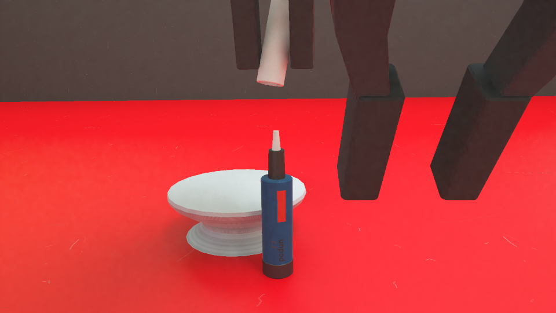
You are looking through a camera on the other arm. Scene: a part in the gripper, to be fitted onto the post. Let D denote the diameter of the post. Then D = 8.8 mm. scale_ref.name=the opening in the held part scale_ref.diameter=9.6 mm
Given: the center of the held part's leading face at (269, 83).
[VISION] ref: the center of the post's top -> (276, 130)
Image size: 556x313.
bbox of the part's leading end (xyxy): [256, 80, 283, 86]
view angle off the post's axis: 79°
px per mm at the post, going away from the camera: 0.4
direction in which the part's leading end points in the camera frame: [-0.18, 0.98, 0.04]
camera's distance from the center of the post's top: 21.3 cm
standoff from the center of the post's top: 24.3 mm
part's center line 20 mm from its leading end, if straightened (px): (269, 36)
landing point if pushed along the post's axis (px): (270, 138)

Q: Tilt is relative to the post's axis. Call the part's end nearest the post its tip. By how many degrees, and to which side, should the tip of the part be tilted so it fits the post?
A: 11° to the right

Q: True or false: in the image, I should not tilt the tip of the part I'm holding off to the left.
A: True

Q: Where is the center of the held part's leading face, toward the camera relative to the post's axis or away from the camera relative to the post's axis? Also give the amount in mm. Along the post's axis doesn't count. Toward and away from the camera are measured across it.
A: Can't tell exactly from this view: probably between 25.0 mm toward and 13.0 mm toward. I'd look again from closer, or from another side.

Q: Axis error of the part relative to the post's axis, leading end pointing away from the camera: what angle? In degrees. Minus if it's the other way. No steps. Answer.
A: -11

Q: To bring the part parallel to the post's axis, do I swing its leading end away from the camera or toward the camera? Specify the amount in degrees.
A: away, 11°
